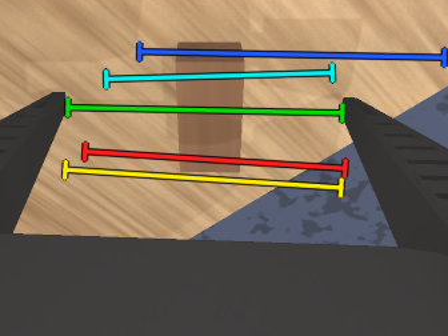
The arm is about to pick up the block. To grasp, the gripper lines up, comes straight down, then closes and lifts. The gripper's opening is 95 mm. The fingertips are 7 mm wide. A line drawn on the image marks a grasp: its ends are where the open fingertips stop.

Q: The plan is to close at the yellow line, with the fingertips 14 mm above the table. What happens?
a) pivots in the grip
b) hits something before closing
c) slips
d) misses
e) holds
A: d
